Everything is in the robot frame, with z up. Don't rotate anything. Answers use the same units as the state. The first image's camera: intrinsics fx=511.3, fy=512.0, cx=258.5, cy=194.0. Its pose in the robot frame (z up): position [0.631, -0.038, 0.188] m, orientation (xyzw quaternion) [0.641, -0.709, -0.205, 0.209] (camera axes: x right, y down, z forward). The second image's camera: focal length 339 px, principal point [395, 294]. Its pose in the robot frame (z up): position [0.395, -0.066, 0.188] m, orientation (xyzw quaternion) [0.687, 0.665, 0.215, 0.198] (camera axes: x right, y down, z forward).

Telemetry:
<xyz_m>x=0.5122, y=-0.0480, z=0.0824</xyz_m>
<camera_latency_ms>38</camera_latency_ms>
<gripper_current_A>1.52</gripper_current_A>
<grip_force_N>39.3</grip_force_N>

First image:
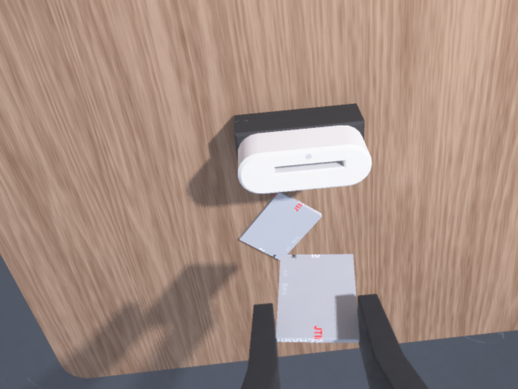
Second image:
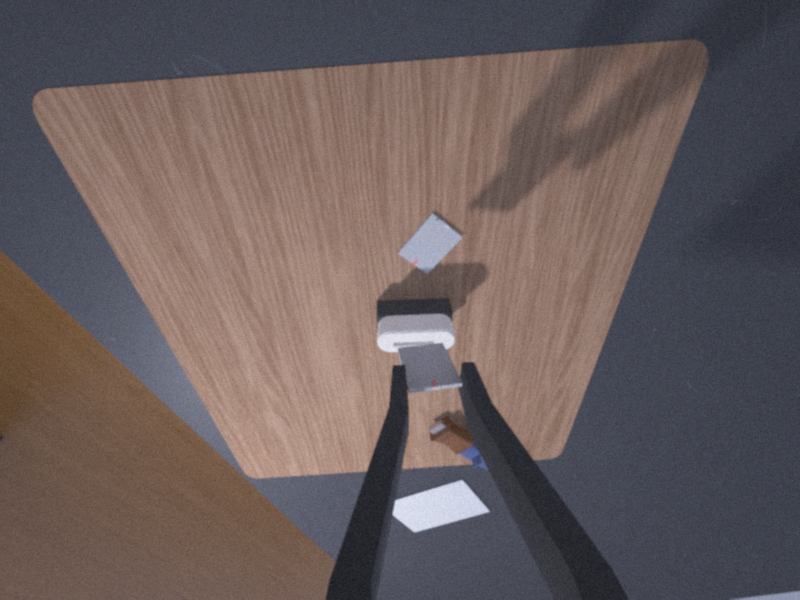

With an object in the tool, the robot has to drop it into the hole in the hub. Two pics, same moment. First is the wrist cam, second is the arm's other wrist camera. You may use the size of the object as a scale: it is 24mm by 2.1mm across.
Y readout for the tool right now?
-0.0480 m
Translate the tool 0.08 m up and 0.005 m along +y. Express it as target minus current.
x=0.0000, y=0.0050, z=0.0800
